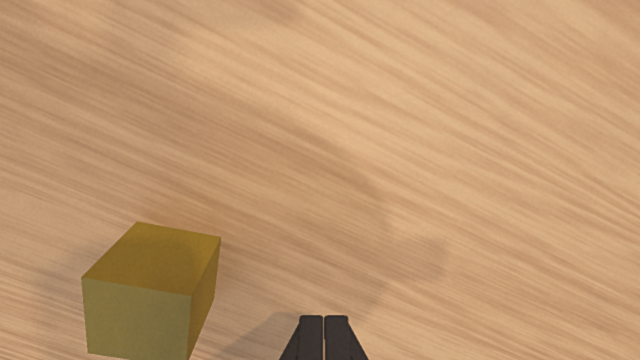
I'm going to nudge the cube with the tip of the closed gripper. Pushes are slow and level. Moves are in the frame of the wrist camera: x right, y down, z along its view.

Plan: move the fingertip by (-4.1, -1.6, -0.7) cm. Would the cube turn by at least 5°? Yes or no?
Yes

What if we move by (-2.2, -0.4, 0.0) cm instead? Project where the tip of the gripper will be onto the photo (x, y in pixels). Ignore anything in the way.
(237, 308)

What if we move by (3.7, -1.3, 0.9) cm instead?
(452, 266)
